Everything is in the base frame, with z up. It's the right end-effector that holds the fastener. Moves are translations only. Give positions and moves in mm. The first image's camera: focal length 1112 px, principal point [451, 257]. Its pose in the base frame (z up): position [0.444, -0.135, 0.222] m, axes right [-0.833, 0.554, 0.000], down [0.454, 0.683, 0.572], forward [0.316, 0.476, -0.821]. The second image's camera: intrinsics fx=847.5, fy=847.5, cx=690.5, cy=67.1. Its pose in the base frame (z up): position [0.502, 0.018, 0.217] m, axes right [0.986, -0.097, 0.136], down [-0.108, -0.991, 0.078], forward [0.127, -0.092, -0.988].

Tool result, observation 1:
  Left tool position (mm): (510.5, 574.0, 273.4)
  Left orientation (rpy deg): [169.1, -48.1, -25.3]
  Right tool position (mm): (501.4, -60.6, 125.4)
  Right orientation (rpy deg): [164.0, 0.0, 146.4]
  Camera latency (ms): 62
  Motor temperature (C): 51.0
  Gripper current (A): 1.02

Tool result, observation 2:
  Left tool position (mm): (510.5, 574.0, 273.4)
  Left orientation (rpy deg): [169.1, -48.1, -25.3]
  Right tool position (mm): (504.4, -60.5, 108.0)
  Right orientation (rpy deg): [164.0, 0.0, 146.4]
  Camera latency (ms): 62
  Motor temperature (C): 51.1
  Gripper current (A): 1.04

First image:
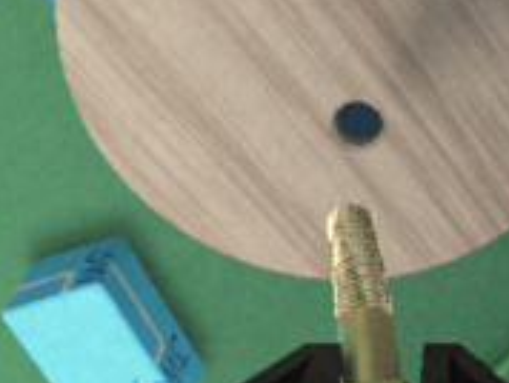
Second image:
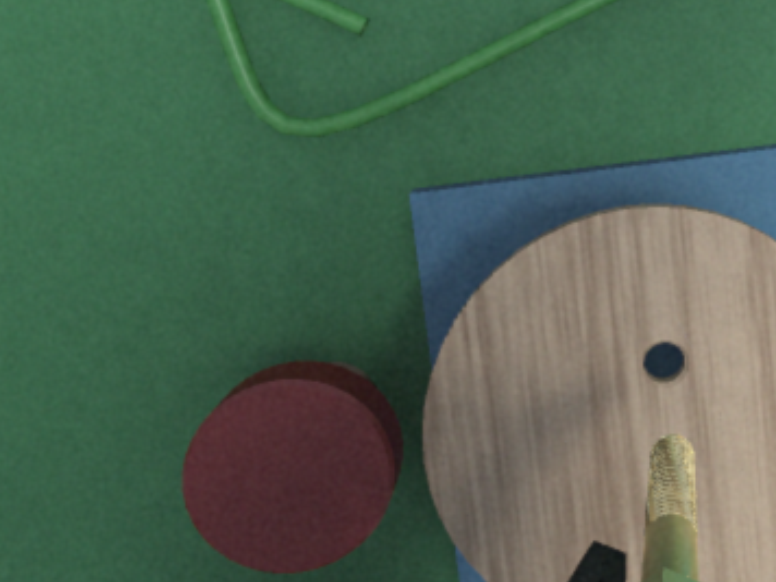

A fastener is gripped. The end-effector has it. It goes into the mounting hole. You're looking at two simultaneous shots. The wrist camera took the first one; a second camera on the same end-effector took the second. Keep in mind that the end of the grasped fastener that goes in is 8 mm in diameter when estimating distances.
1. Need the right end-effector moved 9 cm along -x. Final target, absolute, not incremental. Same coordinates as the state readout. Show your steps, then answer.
Now at (504.4, -60.5, 108.0)
Move by (-90.0, 0.0, 0.0)
x: 504.4 - 90.0 = 414.4
y: -60.5 + 0.0 = -60.5
z: 108.0 + 0.0 = 108.0
Final answer: (414.4, -60.5, 108.0)
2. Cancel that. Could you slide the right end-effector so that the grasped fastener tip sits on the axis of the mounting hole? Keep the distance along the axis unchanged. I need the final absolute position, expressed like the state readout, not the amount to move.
(506.9, -59.9, 108.0)
